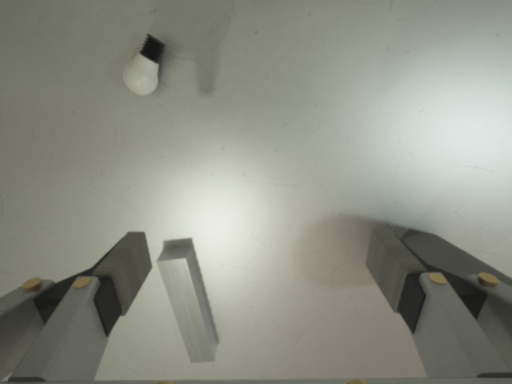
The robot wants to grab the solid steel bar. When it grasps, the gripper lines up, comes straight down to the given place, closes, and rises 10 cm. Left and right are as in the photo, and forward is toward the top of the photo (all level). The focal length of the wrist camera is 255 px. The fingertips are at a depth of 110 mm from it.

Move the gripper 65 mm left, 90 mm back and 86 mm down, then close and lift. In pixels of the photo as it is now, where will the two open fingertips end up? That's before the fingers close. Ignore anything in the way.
(130, 277) and (237, 276)

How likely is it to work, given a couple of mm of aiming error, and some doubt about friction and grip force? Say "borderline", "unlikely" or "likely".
likely
